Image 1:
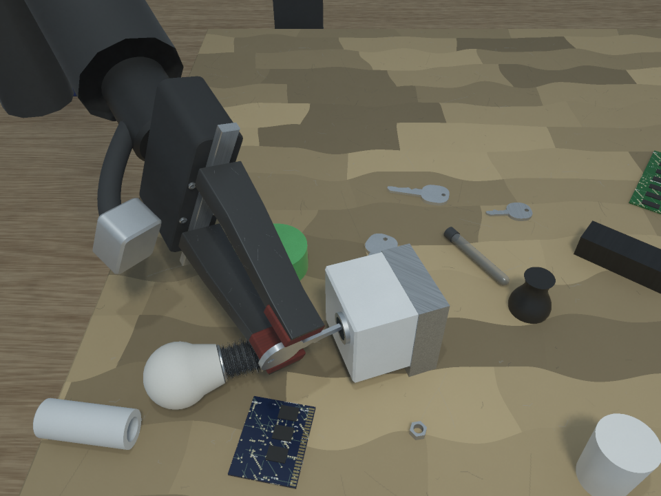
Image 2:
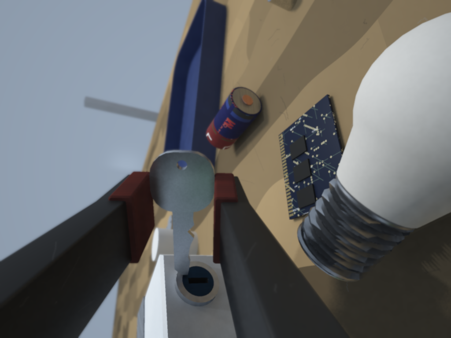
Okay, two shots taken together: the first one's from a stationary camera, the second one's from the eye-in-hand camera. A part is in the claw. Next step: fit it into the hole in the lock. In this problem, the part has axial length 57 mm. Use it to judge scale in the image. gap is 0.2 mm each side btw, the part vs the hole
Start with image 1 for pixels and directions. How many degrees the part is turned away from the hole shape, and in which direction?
15° clockwise
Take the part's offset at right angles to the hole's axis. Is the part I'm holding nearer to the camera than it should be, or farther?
It's nearer than it should be.
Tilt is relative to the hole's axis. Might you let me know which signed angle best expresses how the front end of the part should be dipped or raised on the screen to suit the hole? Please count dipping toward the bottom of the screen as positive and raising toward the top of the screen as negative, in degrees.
+6°
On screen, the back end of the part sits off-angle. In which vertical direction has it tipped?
Down
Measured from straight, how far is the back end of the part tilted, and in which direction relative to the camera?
22°, toward the camera
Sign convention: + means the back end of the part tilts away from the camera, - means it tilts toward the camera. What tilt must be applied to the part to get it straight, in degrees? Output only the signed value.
+22
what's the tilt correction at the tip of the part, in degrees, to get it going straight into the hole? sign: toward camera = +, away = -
+22°
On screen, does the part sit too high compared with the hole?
Yes
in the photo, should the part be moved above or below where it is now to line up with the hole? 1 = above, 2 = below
2
